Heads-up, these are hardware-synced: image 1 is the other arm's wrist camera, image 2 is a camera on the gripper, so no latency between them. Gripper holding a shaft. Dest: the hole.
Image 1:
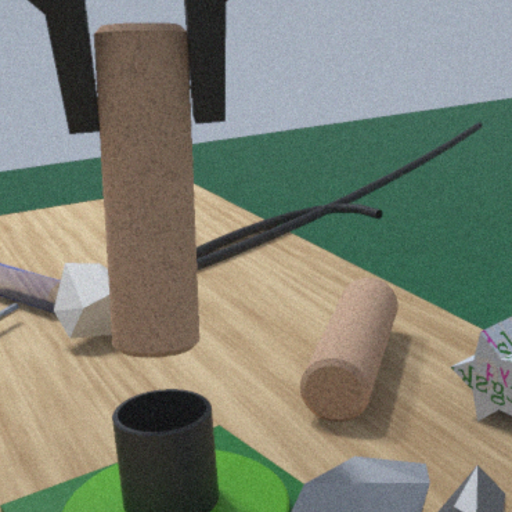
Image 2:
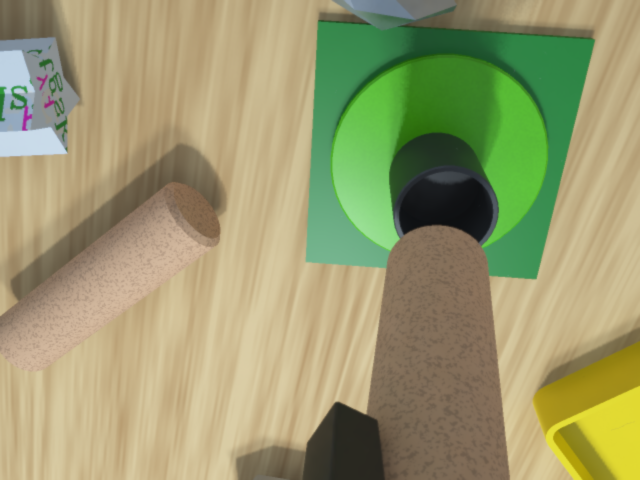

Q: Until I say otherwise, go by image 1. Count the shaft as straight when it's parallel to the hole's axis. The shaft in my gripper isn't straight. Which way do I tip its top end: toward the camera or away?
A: Toward the camera.
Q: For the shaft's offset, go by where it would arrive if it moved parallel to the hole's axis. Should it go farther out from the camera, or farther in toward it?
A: Farther in toward the camera, 7.0 mm.
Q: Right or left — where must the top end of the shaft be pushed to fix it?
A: It must be pushed to the left.
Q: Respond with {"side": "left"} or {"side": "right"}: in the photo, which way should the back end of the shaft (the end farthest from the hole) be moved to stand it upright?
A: {"side": "left"}
